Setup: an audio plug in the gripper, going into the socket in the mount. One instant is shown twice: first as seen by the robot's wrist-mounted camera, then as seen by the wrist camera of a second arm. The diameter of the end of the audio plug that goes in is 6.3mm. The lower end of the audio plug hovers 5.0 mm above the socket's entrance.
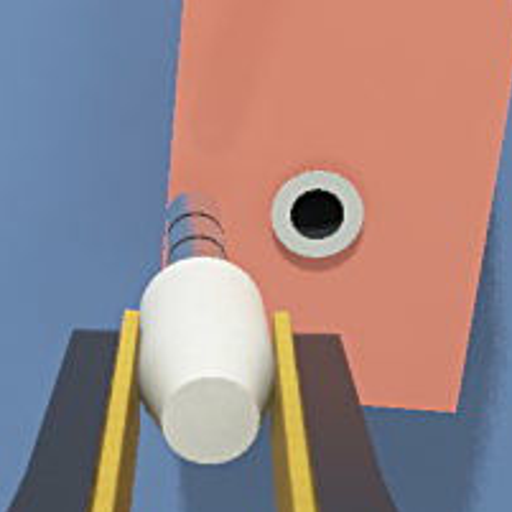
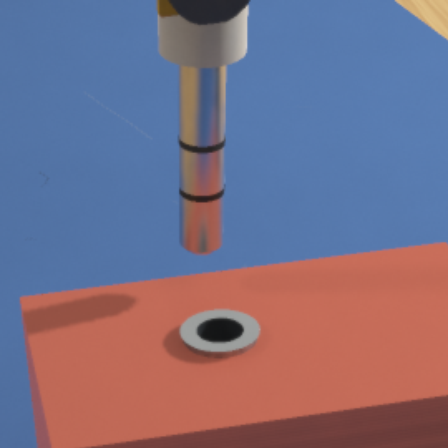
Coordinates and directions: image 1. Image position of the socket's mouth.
(317, 214)
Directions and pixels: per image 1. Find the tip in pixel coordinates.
(193, 213)
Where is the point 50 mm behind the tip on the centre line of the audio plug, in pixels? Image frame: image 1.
(210, 417)
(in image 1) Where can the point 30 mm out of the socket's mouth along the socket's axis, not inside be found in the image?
(341, 319)
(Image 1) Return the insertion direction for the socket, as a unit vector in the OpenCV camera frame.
[0.00, -0.33, 0.94]
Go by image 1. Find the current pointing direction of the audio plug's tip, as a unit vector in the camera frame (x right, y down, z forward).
[-0.04, -0.31, 0.95]
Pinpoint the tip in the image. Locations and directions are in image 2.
(201, 247)
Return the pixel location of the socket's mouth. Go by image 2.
(220, 330)
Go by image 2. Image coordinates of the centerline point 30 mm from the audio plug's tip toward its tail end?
(202, 49)
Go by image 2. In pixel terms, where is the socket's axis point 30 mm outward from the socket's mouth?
(214, 127)
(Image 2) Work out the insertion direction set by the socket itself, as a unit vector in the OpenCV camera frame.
[0.03, 0.81, 0.59]
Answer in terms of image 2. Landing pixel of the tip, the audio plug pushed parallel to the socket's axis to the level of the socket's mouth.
(202, 277)
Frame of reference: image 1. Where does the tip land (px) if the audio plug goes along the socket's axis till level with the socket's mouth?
(193, 199)
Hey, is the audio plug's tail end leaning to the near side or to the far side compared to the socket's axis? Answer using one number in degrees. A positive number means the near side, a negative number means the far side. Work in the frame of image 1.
1.3
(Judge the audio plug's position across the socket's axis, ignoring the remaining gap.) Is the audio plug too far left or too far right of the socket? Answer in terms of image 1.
left
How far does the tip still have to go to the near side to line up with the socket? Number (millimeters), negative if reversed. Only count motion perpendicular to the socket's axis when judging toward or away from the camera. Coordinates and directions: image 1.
-3
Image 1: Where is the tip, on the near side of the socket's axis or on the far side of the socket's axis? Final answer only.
near side
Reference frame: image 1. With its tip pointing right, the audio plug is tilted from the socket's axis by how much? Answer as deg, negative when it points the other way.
-2.6
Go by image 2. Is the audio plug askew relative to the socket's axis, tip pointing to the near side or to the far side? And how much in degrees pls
far side, 2.0 degrees
